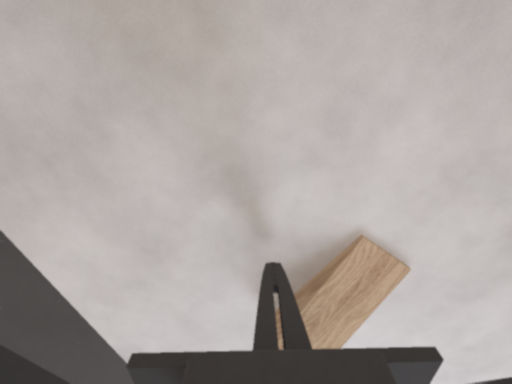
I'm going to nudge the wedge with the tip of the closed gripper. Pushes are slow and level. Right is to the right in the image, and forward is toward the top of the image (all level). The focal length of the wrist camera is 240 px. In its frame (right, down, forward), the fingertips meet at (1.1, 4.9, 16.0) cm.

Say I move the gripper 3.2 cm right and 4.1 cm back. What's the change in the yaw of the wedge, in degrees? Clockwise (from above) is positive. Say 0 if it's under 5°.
0

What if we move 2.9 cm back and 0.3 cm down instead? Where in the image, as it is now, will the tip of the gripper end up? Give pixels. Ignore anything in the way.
(271, 292)
